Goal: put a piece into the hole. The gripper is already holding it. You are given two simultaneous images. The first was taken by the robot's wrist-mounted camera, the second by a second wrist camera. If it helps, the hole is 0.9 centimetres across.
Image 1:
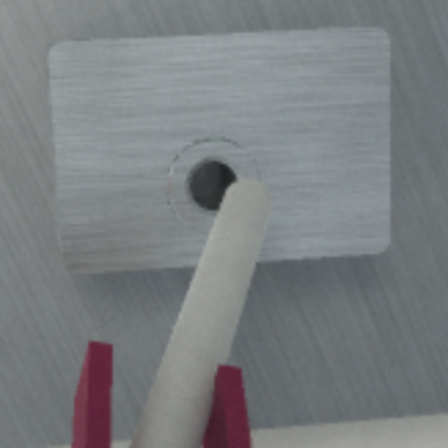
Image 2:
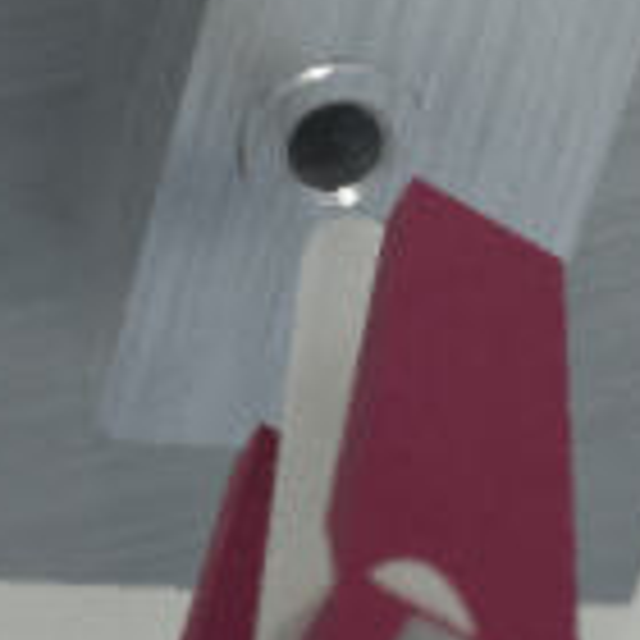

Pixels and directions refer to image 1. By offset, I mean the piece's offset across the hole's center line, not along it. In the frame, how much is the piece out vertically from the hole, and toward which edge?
1.0 mm, toward the bottom edge

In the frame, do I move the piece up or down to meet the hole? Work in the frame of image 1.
up

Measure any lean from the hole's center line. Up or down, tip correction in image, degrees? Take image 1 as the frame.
Down 18.9°

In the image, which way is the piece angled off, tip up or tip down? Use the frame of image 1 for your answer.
Tip up

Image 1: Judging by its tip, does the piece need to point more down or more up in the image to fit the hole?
down

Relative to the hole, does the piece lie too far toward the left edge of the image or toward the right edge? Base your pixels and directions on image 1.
It lies too far toward the right edge.

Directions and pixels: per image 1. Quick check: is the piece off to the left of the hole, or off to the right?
It's off to the right.

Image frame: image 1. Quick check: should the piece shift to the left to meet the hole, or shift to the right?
It should shift to the left.

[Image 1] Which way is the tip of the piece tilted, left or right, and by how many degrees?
Right, 18.1 degrees
